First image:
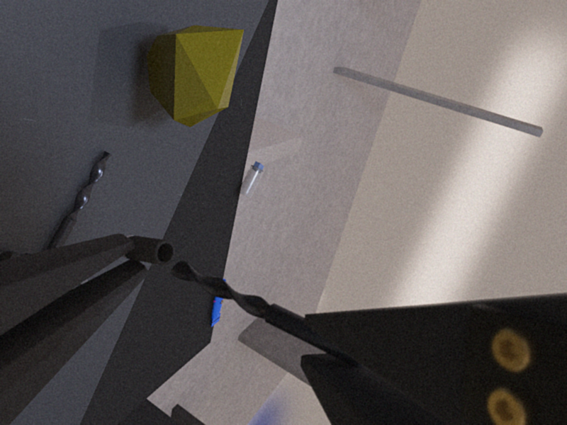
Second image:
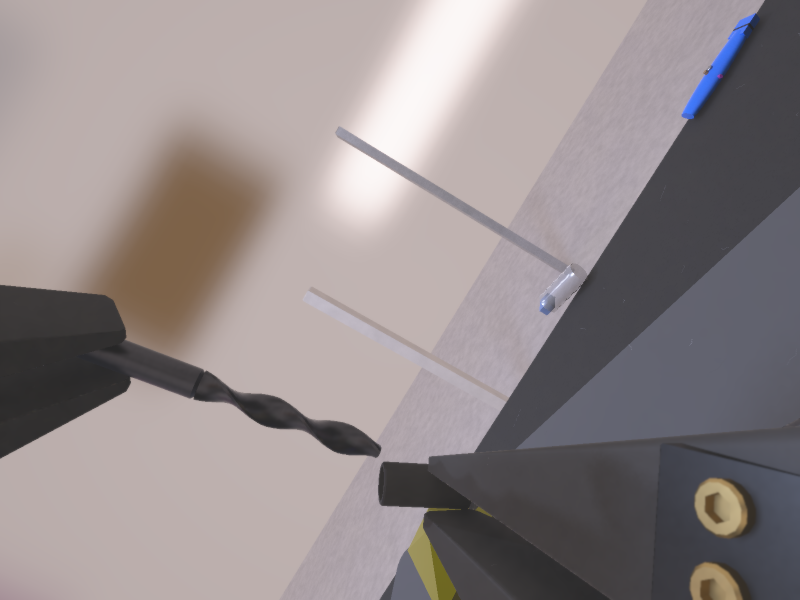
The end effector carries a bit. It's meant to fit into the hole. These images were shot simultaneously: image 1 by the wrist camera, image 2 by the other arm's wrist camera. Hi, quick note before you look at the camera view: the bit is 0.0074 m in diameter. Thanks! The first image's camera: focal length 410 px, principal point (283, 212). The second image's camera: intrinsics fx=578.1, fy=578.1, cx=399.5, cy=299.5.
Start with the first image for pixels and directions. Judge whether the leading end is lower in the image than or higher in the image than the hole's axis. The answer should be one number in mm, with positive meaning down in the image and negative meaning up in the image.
5
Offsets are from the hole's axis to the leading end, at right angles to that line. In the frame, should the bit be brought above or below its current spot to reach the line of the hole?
Above
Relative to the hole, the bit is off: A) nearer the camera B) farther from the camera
B
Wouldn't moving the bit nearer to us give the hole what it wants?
Yes
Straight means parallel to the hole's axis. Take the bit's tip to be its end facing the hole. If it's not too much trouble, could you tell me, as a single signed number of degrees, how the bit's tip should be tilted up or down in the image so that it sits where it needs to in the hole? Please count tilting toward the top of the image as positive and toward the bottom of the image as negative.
-12.2°
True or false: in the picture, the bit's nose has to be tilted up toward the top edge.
False
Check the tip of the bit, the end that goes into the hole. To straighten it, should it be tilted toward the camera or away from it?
Away from it
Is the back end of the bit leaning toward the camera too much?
No
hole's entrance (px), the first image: (165, 252)
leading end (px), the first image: (176, 267)
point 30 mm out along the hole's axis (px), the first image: (219, 261)
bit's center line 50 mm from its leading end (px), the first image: (279, 317)
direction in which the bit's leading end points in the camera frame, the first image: [-0.85, -0.30, 0.43]
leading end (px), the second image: (377, 451)
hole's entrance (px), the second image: (381, 483)
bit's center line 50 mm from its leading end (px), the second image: (180, 377)
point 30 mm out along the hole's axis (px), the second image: (255, 477)
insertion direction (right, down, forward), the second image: [0.98, 0.10, 0.16]
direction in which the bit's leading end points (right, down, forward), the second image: [0.91, 0.38, 0.15]
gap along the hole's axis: 1 mm
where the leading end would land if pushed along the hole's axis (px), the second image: (383, 451)
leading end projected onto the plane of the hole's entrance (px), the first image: (174, 266)
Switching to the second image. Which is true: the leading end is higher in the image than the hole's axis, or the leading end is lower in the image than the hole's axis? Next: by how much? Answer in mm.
higher, 8 mm
